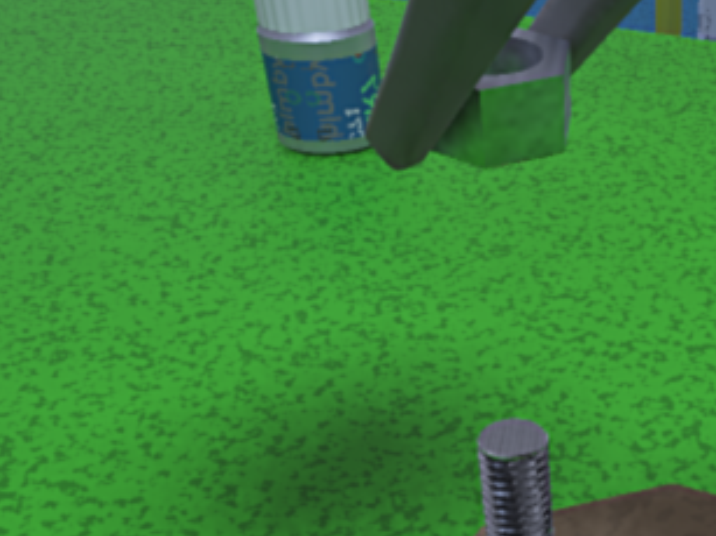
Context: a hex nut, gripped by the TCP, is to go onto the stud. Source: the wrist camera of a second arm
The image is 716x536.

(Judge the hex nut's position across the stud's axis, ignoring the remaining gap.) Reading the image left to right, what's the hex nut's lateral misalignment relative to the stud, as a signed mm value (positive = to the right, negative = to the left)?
+0.7 mm

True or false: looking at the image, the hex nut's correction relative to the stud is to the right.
False

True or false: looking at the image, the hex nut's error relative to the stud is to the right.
True

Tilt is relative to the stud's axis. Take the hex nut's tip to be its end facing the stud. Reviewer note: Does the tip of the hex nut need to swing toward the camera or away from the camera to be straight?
The tip needs to swing 5° toward the camera.

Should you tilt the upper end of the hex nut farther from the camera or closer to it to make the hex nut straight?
farther

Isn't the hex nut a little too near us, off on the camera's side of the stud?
Yes

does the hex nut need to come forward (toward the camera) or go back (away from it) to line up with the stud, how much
back, 1.6 mm

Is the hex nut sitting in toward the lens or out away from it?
in
